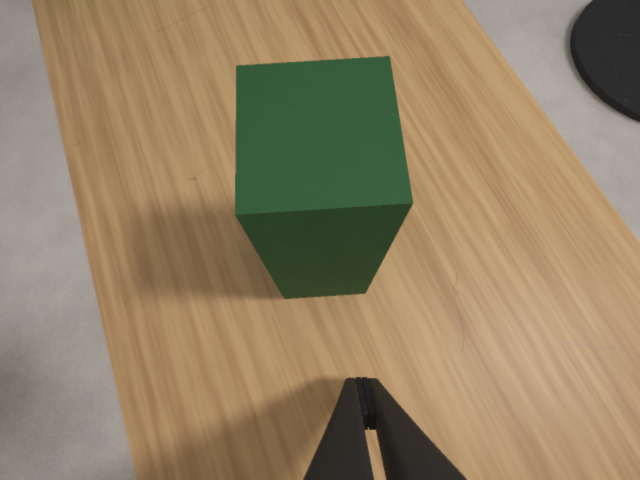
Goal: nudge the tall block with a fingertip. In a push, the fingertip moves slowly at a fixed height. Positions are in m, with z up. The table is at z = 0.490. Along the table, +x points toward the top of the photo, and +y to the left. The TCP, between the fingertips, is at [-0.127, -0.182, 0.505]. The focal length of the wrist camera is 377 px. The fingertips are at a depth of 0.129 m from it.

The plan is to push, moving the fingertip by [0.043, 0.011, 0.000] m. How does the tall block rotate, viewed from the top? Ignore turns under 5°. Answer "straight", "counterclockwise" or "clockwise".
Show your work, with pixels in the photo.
The push goes from [361, 383] to [327, 262].
In the photo, it goes mostly up.
The center of mass is at [320, 214]. Projected to the push's height, it's at [321, 244].
The push's line passes through the center of mass.
Pushing up, through the center of mass, slides it with almost no turn.
Answer: straight
